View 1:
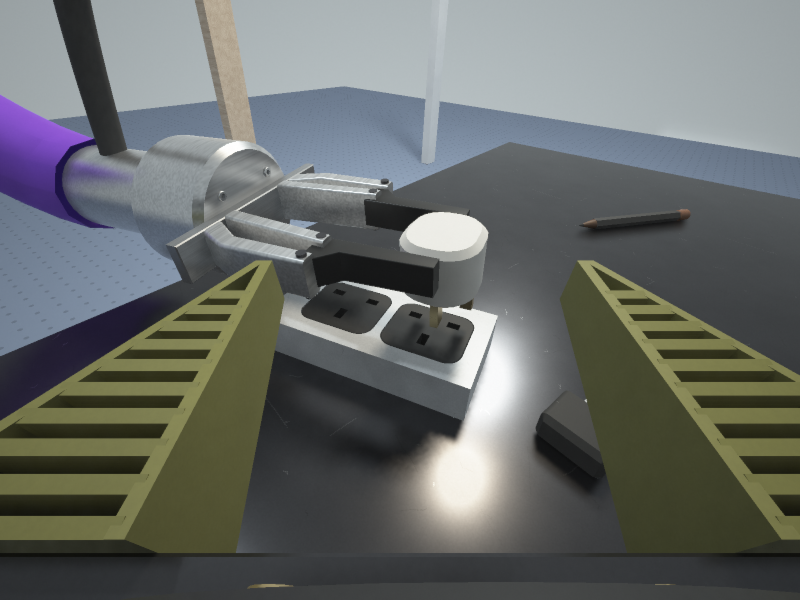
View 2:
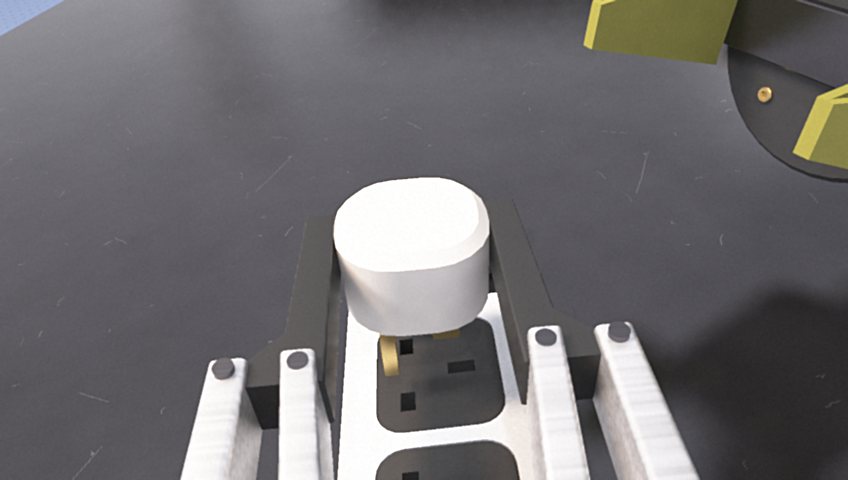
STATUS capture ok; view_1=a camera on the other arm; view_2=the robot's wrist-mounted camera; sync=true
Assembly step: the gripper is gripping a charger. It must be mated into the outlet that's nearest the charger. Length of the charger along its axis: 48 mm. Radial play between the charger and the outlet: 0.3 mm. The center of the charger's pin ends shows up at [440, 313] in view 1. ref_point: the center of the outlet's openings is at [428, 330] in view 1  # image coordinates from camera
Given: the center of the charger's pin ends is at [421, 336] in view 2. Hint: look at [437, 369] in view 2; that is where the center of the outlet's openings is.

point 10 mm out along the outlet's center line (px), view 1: [429, 315]
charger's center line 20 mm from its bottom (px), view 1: [441, 282]
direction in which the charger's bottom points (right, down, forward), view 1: [0.03, 0.78, 0.62]
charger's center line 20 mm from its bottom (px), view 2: [417, 290]
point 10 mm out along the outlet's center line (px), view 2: [433, 347]
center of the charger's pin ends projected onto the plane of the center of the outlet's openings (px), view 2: [426, 359]
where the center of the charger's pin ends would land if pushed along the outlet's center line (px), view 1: [438, 329]
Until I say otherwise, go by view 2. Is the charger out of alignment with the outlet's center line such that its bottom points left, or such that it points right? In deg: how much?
4 degrees left
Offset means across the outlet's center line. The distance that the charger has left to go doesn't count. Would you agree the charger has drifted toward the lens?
No
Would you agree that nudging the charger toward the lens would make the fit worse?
No
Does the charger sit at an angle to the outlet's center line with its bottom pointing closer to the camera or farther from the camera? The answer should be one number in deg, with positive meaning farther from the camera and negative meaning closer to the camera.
3
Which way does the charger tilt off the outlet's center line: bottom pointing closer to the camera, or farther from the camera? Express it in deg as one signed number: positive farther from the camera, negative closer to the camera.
3
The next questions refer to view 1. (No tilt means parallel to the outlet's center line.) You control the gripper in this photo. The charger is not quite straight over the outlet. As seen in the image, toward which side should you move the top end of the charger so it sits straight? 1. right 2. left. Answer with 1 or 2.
1
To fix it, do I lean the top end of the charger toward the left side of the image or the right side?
Right side
